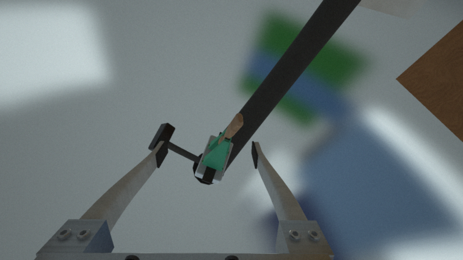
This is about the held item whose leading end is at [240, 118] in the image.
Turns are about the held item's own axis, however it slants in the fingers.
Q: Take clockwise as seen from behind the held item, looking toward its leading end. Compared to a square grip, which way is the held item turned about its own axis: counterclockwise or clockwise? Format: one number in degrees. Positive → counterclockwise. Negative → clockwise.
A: -24
